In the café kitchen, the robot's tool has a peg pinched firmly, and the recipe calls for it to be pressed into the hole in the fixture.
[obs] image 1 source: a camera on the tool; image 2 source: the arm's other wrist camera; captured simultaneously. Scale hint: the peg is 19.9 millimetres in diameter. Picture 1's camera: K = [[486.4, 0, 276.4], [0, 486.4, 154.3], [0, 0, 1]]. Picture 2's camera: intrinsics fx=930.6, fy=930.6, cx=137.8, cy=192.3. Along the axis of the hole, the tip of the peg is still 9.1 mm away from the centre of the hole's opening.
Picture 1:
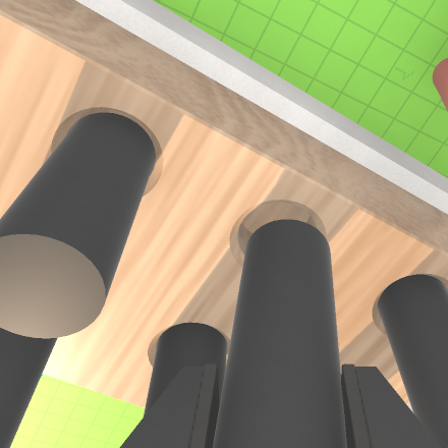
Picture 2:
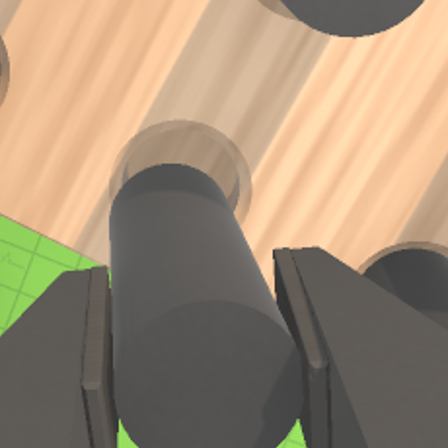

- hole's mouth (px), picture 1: (278, 241)
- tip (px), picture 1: (287, 254)
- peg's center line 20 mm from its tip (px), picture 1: (285, 318)
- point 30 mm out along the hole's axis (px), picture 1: (288, 333)
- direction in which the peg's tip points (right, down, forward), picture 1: [0.05, -0.44, 0.90]
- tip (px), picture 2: (170, 222)
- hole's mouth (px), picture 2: (180, 190)
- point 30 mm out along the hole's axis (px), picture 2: (174, 248)
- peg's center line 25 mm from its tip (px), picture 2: (183, 277)
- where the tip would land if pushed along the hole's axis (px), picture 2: (171, 206)
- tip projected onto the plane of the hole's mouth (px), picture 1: (284, 232)
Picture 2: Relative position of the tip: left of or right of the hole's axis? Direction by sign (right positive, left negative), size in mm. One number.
-1.1
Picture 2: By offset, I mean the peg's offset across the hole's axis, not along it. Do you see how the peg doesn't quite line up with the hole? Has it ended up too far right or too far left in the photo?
It's ended up too far left.
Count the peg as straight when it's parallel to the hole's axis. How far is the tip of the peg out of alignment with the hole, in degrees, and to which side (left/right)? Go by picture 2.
6 degrees, left
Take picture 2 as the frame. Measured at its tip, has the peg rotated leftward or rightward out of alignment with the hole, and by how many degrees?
Leftward, 6°
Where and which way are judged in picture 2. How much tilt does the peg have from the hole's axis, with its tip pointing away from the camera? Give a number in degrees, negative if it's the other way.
1
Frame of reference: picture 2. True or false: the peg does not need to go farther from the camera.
True
